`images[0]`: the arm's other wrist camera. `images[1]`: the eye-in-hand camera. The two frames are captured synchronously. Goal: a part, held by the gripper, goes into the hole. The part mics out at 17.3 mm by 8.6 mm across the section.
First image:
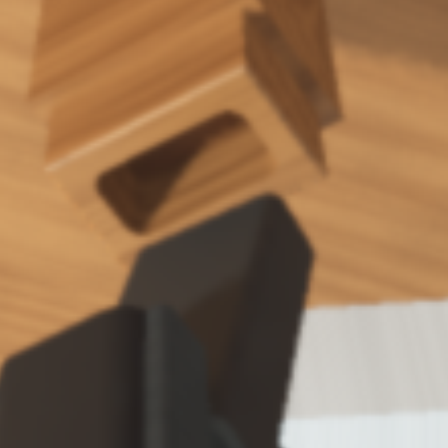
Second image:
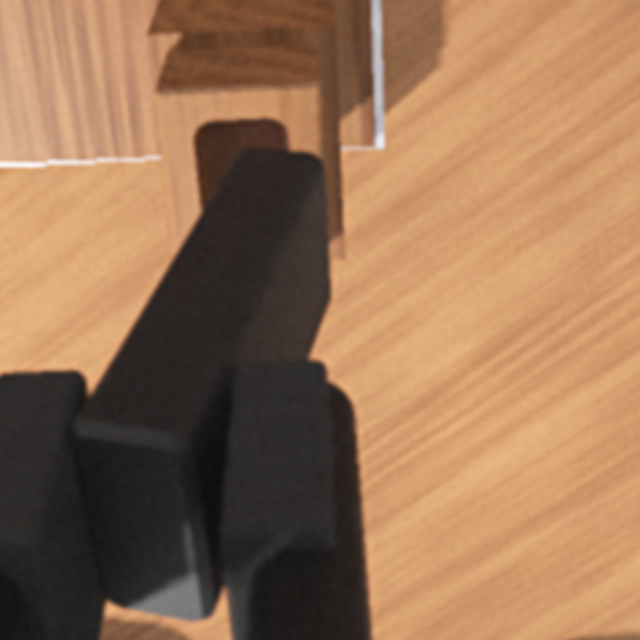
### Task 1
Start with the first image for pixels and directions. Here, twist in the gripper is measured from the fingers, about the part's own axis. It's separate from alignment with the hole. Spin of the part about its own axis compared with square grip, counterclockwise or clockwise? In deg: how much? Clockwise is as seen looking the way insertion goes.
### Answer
0°
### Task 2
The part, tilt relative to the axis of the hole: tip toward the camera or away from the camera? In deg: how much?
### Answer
Away, 11°
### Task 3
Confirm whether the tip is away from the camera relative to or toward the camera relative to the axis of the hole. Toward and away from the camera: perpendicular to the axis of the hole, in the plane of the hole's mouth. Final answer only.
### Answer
Away
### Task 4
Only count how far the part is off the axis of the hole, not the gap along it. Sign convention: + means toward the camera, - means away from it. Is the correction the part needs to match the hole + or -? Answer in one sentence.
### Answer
The correction is +.
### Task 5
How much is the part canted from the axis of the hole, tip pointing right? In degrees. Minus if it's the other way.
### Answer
10
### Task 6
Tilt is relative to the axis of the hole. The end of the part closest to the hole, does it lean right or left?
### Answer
It leans right.
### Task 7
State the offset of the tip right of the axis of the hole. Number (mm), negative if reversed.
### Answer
3.9
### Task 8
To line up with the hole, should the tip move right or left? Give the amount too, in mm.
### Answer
Left, 3.9 mm
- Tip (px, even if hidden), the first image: (225, 253)
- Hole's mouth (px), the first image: (184, 174)
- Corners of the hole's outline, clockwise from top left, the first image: (86, 179), (235, 103), (284, 170), (136, 242)
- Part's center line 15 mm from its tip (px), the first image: (200, 337)
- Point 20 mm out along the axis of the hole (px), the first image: (186, 311)
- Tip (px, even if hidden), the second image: (286, 225)
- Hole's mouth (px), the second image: (246, 200)
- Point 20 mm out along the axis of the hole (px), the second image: (236, 312)
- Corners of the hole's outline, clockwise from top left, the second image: (191, 121), (288, 116), (298, 274), (207, 278)
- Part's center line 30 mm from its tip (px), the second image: (177, 453)
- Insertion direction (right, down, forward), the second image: [0.01, -0.41, 0.91]
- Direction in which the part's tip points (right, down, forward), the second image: [0.26, -0.46, 0.85]
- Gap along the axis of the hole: 8.9 mm
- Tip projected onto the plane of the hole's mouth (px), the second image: (287, 181)
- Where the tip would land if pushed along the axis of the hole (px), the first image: (222, 195)
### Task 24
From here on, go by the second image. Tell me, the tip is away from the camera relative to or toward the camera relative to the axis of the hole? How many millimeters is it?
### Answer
Toward, 2.4 mm
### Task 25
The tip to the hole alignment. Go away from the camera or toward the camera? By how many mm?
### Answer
Away, 2.4 mm
